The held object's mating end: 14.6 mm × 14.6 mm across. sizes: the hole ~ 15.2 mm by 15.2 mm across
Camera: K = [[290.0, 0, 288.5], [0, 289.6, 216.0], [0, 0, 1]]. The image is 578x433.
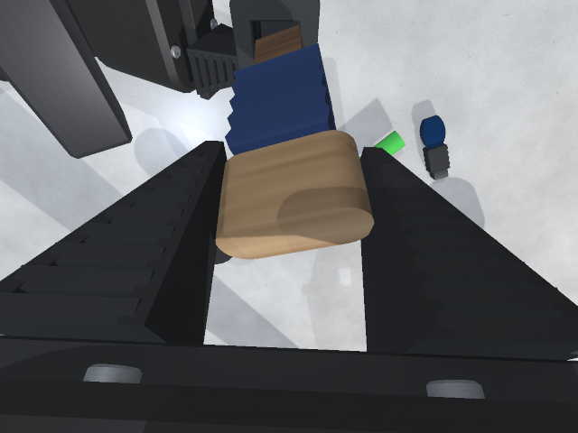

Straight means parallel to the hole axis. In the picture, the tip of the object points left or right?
left
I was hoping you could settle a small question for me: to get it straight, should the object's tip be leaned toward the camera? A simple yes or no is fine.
No
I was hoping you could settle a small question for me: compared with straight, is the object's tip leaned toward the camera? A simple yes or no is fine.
Yes
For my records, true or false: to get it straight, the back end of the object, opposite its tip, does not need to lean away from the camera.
True
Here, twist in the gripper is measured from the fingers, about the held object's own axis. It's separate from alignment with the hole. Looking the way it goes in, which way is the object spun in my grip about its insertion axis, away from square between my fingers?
Counterclockwise
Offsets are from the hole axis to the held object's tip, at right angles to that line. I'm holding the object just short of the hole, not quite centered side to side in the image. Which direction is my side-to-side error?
Rightward.
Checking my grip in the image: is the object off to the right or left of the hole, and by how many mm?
Right, 2.8 mm
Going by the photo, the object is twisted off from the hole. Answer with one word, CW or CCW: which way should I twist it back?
CW
